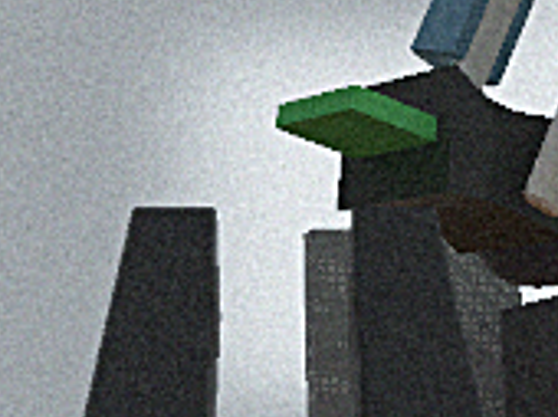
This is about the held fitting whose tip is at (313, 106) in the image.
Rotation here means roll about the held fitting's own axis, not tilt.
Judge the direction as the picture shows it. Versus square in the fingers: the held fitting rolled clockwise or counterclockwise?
counterclockwise

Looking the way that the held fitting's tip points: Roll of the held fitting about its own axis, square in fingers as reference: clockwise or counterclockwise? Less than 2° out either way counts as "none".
clockwise

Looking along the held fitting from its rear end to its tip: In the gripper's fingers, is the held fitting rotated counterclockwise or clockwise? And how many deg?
clockwise, 16°

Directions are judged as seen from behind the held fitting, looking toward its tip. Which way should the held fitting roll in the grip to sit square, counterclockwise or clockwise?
counterclockwise
